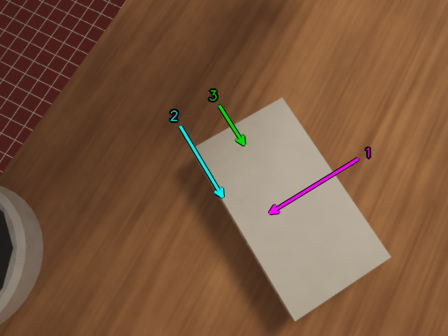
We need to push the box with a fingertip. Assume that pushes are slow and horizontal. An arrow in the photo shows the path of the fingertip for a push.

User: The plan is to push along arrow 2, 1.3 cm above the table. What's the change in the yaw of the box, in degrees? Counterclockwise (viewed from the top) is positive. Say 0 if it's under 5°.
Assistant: 22
